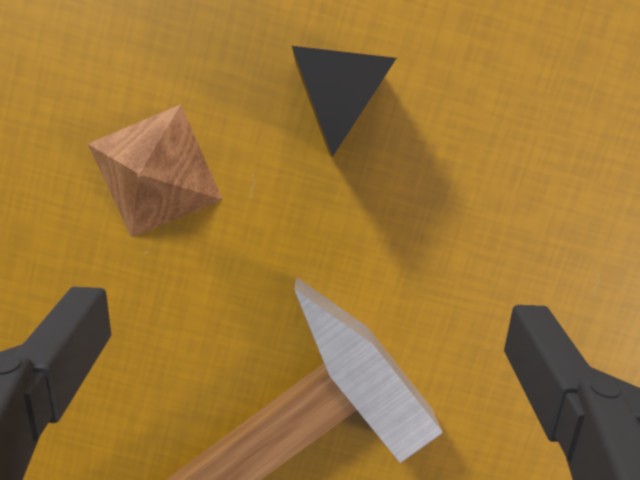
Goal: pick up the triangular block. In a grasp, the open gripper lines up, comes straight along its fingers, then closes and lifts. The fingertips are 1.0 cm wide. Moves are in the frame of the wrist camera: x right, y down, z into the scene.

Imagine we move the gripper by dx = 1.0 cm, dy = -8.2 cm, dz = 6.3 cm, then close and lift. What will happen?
It's held firmly, and lifts cleanly.

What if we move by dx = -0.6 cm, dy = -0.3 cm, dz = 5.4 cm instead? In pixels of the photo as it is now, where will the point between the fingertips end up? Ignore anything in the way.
(293, 287)

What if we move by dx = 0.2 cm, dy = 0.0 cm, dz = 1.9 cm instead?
(319, 310)
